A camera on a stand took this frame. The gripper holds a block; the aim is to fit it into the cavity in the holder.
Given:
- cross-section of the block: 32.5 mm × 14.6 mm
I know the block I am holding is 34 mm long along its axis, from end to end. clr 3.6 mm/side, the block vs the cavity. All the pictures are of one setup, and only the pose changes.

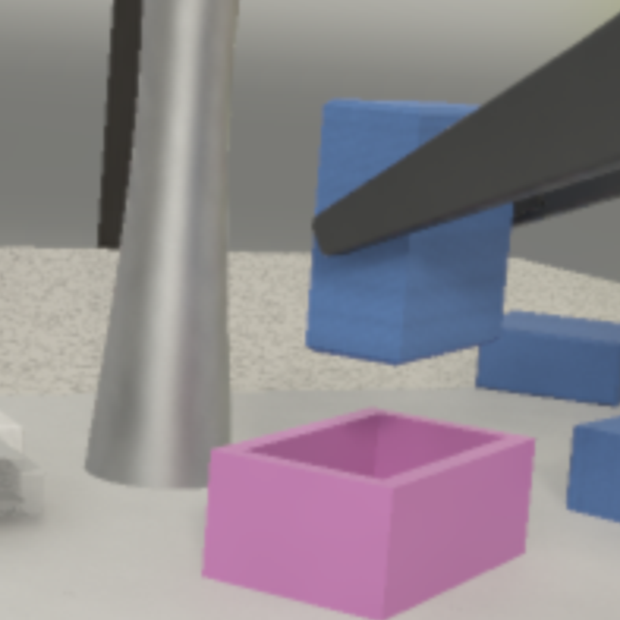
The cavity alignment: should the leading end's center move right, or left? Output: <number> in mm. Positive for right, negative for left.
-2
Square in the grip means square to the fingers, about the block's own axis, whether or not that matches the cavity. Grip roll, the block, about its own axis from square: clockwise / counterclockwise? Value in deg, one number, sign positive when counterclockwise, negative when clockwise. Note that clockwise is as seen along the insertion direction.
0
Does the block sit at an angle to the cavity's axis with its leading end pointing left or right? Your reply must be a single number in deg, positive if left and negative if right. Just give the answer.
0
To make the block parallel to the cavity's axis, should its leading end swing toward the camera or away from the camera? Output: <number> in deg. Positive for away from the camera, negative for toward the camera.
0
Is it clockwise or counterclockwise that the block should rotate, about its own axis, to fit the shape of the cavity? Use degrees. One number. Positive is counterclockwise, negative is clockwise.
0
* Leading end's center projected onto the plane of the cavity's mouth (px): (397, 446)

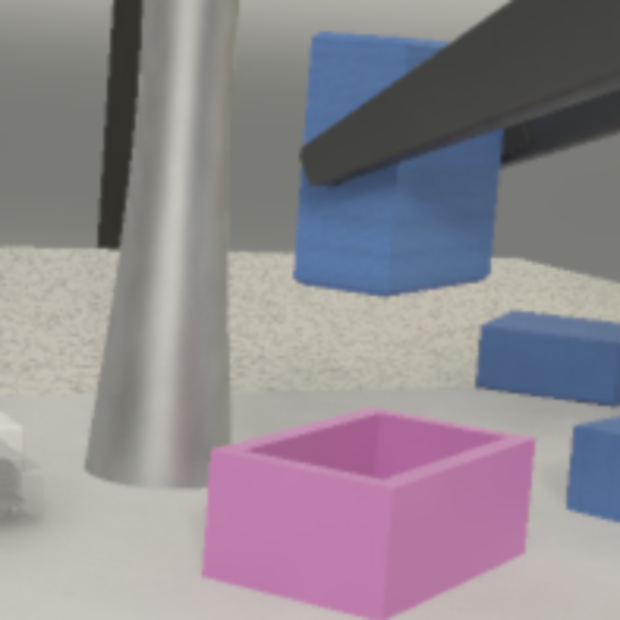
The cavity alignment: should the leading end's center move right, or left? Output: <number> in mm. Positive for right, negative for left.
0
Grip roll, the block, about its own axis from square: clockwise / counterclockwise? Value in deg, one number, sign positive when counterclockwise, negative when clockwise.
0
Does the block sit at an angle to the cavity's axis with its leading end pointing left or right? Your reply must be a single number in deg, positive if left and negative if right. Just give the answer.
0
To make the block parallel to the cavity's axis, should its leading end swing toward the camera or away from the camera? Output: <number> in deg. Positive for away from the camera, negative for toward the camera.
0
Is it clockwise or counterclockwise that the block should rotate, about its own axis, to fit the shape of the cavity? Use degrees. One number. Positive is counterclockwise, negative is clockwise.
0
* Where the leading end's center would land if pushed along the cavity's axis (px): (381, 443)

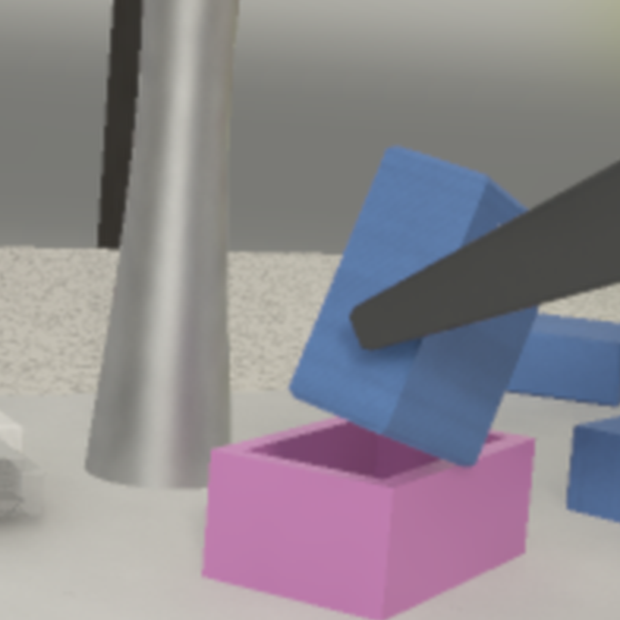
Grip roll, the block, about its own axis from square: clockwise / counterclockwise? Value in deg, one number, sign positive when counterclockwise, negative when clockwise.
-12
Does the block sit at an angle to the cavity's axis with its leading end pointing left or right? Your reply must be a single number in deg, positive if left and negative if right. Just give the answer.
+17
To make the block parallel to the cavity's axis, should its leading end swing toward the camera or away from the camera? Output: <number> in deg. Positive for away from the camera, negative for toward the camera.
+11
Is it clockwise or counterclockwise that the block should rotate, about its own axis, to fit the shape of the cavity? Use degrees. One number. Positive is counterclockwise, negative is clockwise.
-1
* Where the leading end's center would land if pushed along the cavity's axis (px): (379, 479)

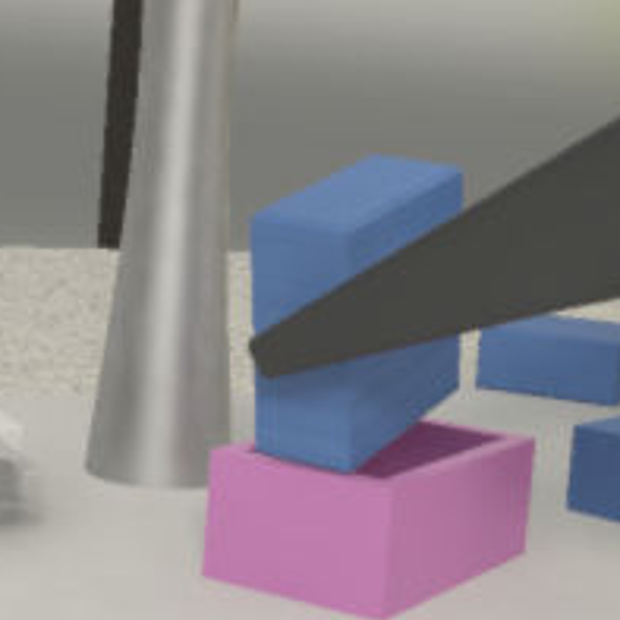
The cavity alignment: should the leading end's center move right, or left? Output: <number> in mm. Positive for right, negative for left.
+3
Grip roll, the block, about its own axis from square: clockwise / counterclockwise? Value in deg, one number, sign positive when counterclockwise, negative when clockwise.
0
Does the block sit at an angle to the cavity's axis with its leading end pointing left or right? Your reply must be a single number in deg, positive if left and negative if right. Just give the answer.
-5
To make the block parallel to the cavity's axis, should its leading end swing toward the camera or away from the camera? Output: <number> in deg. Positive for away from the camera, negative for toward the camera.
-13
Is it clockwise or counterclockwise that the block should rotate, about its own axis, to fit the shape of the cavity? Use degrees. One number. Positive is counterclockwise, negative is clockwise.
0
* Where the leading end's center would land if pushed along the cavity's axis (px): (359, 450)

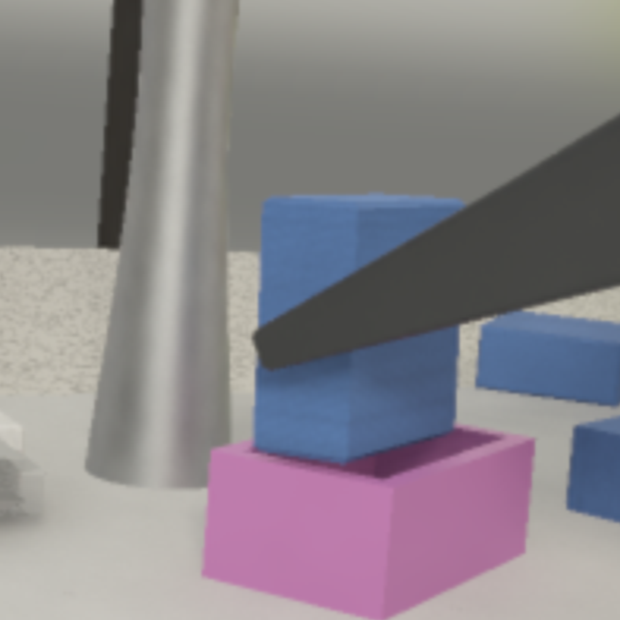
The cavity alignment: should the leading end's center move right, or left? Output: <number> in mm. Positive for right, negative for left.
+3
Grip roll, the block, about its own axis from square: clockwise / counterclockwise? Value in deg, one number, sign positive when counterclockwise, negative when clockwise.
0
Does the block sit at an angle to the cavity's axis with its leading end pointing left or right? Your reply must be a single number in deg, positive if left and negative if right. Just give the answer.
-2
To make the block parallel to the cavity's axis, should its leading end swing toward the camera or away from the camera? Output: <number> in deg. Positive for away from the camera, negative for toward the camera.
+2
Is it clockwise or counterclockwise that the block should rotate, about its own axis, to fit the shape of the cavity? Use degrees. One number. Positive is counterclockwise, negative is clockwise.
0
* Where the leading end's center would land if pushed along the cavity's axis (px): (356, 450)

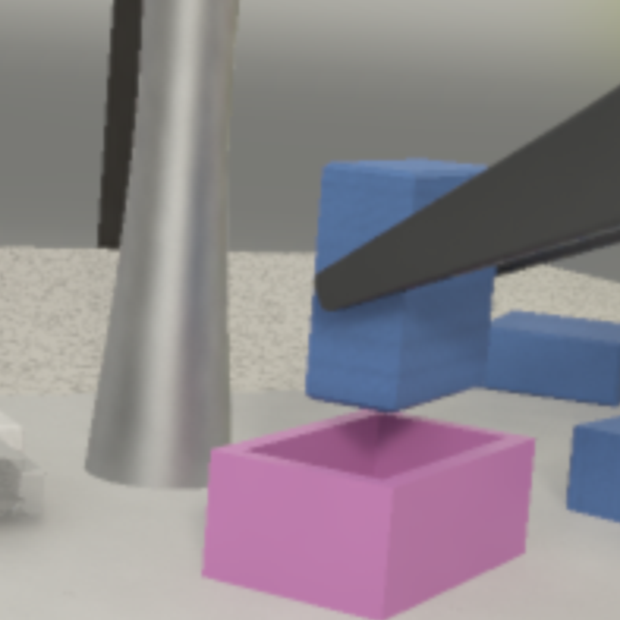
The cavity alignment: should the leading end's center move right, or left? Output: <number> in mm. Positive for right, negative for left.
-2
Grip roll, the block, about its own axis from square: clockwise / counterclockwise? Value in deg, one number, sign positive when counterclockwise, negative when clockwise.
0
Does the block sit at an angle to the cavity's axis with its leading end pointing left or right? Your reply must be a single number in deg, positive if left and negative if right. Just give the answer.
0
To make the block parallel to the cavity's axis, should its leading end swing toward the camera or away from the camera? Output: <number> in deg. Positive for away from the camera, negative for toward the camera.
0
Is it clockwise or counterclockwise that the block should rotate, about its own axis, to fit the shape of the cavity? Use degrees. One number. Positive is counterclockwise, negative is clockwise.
-2
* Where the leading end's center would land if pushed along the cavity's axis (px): (394, 426)

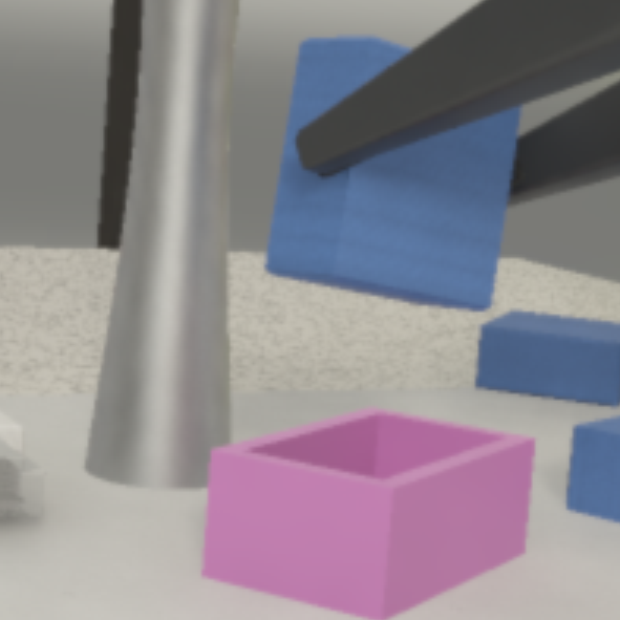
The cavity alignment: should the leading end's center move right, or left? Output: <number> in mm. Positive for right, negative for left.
+2
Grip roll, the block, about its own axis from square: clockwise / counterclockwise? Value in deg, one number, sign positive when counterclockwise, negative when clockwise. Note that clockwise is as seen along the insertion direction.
-18
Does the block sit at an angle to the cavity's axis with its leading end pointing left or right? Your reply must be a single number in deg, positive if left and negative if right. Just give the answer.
+4
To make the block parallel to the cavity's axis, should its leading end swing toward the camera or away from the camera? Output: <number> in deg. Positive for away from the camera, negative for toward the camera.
+10
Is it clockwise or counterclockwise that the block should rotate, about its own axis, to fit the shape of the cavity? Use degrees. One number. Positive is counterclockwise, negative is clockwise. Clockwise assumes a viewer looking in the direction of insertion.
+18
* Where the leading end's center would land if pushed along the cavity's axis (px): (367, 434)

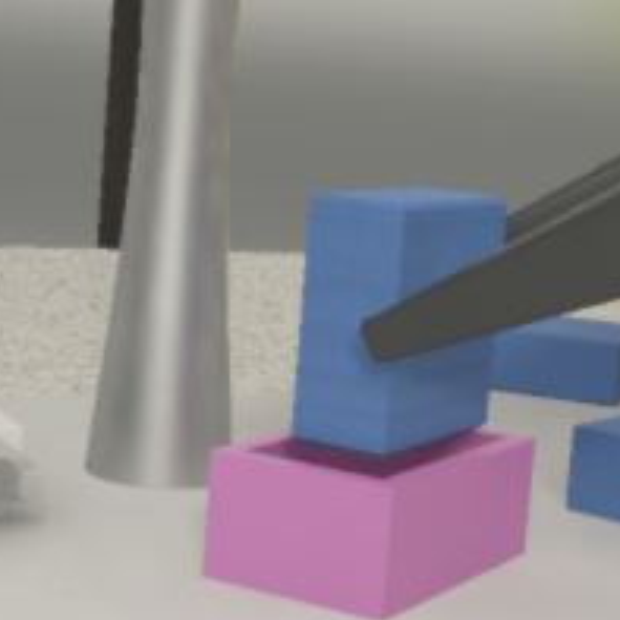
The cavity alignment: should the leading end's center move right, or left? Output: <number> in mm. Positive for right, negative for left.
-1
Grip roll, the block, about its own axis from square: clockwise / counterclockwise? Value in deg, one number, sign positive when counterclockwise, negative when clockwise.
-25
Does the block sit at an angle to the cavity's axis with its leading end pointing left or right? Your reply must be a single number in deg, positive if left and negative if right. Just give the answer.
0
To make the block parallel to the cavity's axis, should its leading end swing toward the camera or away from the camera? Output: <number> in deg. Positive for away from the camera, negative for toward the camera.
0
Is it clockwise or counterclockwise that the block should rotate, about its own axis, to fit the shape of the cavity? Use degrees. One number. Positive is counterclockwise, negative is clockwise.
0
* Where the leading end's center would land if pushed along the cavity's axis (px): (391, 446)
